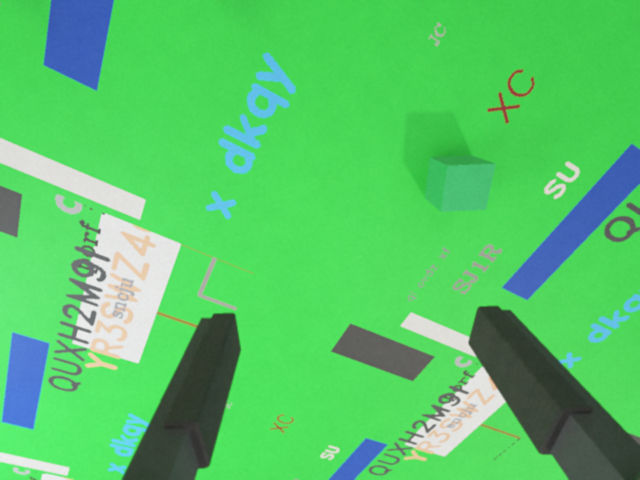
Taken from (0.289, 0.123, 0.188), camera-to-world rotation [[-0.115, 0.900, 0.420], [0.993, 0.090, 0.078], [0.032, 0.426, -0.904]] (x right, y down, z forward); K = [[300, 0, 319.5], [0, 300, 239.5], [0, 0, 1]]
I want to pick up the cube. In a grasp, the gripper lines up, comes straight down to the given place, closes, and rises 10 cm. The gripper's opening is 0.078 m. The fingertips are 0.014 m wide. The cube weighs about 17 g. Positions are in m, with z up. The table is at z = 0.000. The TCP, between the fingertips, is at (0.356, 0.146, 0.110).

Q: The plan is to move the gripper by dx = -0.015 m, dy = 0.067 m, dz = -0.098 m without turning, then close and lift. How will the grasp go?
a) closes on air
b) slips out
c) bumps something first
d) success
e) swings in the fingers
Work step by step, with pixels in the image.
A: Open fingertips: (381, 210) and (504, 207)
Their height above the table: 0.013 m
Way in: clear.
The fingers overlap it by 0.014 m from their tips.
Width at the pads: 0.026 m
Once gripped, the pads press on it head-on.
Weight: about 17 g
Center of mass: (456, 182), 0.013 m horizontally from the middle of where it's gripped
The pads can hold that.
Answer: d

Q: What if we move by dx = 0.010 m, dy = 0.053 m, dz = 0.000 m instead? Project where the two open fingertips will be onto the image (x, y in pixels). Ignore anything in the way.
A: (389, 364) and (600, 357)

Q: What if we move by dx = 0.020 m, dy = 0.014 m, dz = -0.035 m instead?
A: (284, 314) and (449, 309)

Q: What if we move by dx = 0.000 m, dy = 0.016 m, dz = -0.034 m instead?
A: (292, 279) and (468, 275)

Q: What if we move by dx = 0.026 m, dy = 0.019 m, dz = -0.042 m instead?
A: (295, 314) and (449, 310)

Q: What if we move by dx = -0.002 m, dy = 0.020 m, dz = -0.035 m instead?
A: (301, 274) and (477, 270)

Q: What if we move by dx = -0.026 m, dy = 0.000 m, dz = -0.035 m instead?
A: (257, 220) and (450, 217)

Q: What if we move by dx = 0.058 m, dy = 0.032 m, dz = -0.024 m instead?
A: (315, 392) and (470, 387)

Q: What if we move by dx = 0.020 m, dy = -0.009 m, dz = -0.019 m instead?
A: (226, 334) and (412, 329)
